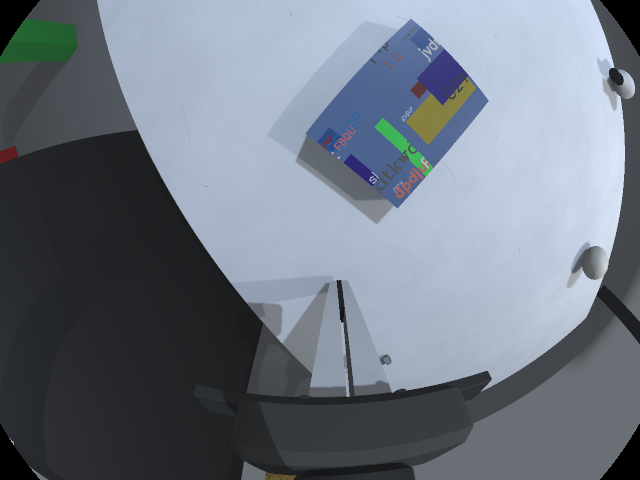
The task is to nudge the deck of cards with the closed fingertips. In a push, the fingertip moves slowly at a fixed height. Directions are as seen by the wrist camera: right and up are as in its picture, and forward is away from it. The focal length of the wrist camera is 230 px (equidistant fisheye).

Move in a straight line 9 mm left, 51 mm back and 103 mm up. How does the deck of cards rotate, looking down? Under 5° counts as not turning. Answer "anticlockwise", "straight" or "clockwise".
clockwise
